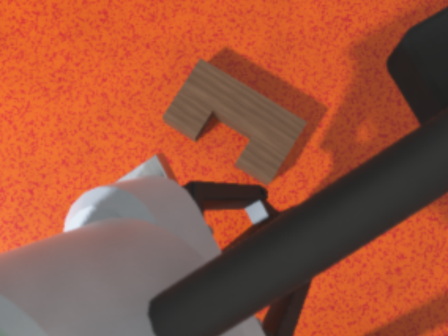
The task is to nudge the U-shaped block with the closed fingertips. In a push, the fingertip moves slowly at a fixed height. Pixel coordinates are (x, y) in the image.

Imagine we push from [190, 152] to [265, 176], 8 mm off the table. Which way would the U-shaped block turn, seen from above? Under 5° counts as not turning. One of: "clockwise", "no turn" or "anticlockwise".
anticlockwise
